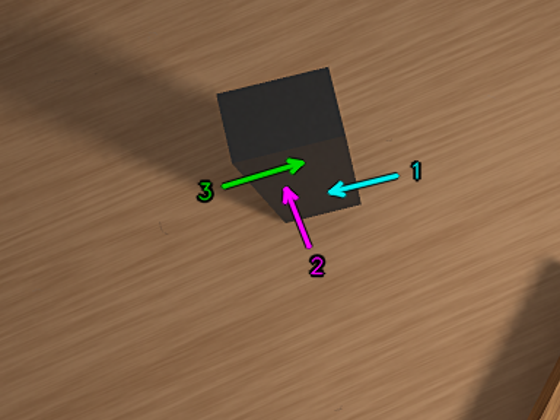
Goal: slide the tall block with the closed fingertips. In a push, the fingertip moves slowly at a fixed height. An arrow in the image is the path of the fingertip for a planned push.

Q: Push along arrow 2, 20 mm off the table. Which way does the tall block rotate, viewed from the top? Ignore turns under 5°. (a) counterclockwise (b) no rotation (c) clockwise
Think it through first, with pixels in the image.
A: The push goes from (308, 246) to (286, 189).
In the image, it goes mostly up.
The center of mass is at (302, 160). Projected to the push's height, it's at (311, 178).
The push's line passes left of the center of mass.
Pushing up, left of the center of mass, turns it clockwise.
Answer: c
